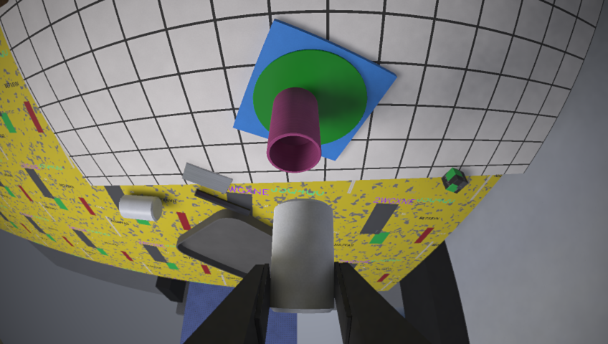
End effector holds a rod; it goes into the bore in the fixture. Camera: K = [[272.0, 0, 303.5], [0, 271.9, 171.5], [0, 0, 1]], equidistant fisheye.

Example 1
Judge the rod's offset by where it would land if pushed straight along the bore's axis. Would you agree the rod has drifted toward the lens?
Yes
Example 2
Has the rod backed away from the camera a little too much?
No
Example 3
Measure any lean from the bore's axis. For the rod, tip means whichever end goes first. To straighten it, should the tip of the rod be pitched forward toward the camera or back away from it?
The tip should be pitched back away from the camera.
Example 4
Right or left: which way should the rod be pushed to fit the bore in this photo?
It should be pushed to the left.
